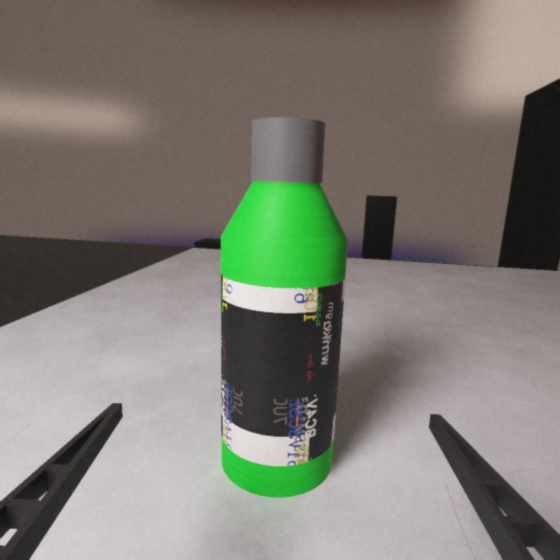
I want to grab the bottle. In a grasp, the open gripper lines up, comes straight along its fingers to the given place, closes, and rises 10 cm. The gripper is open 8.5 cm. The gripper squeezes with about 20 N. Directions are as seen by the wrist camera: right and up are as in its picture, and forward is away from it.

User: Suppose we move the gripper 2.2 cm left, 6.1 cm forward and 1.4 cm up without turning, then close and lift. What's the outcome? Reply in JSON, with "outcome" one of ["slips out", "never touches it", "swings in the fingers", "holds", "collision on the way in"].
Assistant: {"outcome": "collision on the way in"}

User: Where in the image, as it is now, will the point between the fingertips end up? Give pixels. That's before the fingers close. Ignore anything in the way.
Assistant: (225, 334)

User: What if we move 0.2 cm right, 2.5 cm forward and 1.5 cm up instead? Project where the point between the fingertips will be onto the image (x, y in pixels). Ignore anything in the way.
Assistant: (281, 345)

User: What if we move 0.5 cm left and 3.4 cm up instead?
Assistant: (258, 292)

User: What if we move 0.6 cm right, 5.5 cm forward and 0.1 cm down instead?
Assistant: (291, 373)

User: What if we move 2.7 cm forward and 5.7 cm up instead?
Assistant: (276, 222)

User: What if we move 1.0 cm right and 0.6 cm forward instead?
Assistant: (309, 409)

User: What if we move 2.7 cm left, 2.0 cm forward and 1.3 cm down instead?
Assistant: (194, 433)

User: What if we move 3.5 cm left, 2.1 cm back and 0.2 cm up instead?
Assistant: (120, 435)

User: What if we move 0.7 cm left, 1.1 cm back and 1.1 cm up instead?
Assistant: (247, 384)
